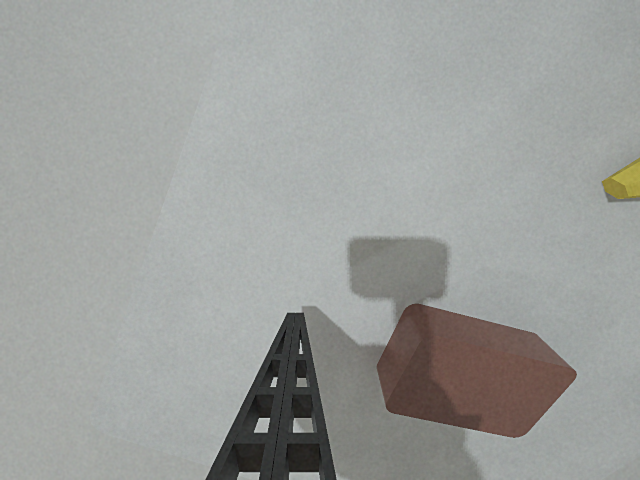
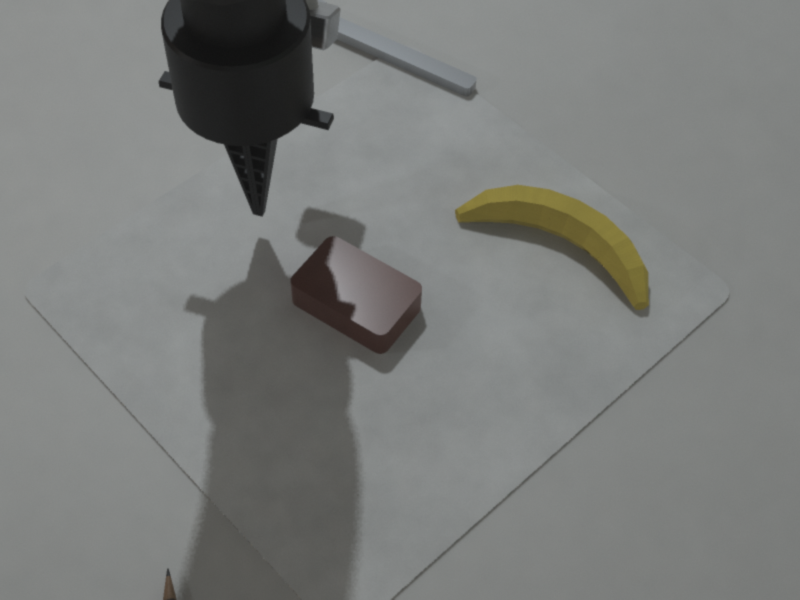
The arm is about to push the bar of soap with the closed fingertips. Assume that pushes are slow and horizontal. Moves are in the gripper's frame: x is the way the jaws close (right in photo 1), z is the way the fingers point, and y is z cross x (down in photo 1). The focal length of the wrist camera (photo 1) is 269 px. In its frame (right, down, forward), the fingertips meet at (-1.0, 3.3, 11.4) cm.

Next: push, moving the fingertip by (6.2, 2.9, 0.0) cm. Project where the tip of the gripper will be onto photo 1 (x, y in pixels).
(430, 367)

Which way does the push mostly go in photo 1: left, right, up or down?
right

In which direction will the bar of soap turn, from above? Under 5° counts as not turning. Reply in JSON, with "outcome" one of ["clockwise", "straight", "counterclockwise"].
{"outcome": "straight"}
